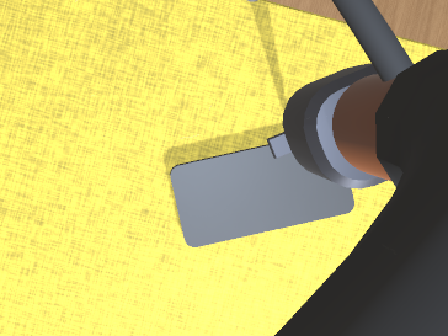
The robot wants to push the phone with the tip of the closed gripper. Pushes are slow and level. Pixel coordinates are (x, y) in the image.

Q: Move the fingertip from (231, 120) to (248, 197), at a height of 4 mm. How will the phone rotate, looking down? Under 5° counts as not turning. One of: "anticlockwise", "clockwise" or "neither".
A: anticlockwise
